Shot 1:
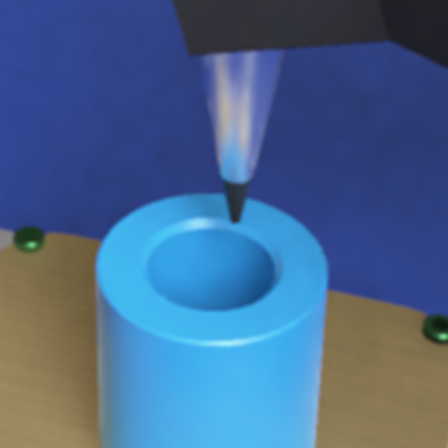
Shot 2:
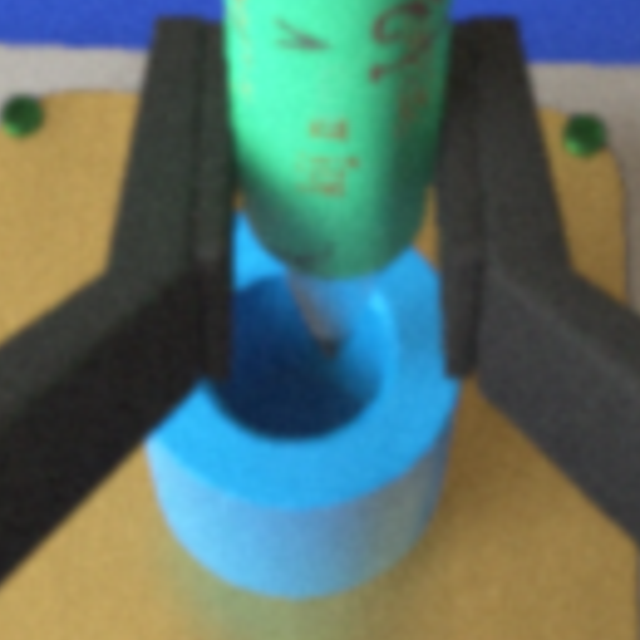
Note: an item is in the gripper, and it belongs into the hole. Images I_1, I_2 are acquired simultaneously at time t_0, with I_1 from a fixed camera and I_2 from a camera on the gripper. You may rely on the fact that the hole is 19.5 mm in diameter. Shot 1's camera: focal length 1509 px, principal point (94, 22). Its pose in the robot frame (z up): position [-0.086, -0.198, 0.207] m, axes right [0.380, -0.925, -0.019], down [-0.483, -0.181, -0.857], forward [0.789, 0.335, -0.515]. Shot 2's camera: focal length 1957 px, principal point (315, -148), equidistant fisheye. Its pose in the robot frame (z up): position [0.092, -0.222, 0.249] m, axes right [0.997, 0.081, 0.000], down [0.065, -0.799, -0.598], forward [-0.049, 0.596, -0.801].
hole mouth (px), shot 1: (211, 263)
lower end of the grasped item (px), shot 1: (235, 220)
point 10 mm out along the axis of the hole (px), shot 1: (212, 210)
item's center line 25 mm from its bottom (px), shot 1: (240, 82)
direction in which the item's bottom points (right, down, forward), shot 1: [0.02, 0.86, 0.52]
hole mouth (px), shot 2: (296, 349)
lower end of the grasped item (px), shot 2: (332, 352)
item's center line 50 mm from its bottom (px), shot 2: (336, 114)
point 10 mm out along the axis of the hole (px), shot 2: (295, 312)
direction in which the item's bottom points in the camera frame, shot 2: [0.00, 0.60, 0.80]
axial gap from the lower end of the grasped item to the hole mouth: 6.0 mm
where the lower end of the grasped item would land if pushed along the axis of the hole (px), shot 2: (331, 373)
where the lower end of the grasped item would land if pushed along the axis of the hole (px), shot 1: (234, 251)
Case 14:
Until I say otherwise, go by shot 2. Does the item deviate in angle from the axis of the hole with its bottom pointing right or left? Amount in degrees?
0°
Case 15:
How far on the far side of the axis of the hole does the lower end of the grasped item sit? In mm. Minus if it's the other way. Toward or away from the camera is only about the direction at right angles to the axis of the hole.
-2.7
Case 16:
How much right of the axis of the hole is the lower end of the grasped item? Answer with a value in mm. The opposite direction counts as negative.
3.7
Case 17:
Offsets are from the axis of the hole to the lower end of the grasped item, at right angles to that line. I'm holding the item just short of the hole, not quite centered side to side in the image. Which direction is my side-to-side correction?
Leftward.
